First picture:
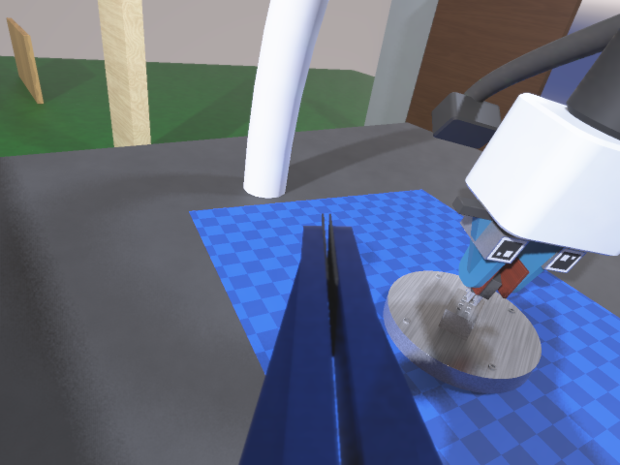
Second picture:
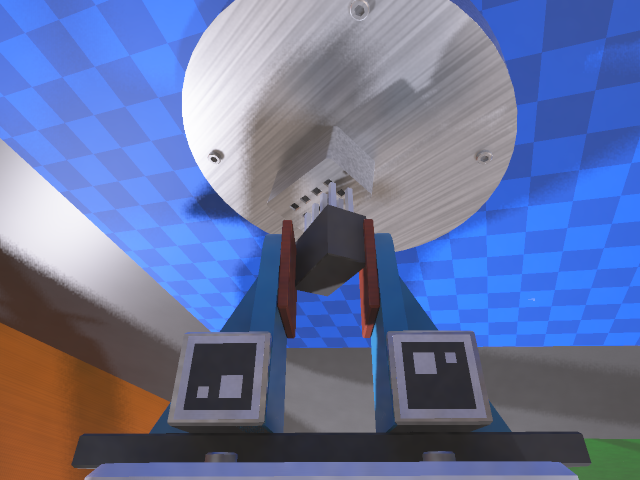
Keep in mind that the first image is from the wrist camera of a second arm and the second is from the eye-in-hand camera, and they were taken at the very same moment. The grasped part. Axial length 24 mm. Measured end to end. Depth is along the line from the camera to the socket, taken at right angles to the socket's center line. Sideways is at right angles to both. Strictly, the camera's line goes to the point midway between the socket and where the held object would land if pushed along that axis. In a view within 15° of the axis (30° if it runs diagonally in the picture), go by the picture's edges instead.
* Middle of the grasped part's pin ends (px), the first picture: [470, 295]
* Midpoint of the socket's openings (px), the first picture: [466, 304]
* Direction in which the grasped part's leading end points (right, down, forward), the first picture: [-0.30, 0.76, 0.58]
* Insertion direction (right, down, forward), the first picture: [-0.15, 0.85, 0.51]
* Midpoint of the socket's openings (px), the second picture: [317, 200]
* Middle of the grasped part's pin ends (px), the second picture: [327, 202]
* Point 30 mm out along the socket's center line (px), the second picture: [299, 283]
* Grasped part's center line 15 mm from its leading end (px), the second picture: [327, 247]
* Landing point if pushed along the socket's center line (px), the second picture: [329, 192]
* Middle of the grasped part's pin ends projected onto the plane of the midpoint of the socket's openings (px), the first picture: [468, 300]
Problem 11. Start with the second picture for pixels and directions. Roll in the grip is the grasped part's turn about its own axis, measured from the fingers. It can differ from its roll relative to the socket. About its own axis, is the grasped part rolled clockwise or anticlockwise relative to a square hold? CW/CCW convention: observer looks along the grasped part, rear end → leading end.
Clockwise
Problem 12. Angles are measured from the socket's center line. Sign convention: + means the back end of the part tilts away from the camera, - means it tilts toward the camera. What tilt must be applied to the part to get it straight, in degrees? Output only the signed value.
-6
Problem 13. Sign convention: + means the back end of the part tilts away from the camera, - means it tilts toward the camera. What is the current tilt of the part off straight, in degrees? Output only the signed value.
+6
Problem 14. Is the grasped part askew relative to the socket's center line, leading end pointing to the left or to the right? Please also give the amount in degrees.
Left, 9 degrees
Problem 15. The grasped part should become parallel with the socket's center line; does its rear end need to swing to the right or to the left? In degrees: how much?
Left, 9 degrees
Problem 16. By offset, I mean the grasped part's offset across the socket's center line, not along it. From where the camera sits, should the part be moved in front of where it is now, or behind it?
behind
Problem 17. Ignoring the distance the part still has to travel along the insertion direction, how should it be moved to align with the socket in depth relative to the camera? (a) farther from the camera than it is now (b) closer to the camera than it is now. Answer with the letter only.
a
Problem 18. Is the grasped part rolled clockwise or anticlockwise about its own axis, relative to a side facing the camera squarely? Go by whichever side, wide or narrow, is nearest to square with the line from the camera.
Clockwise
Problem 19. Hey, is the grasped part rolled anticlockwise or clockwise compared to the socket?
Anticlockwise
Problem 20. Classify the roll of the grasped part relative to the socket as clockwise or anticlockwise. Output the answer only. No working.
Anticlockwise
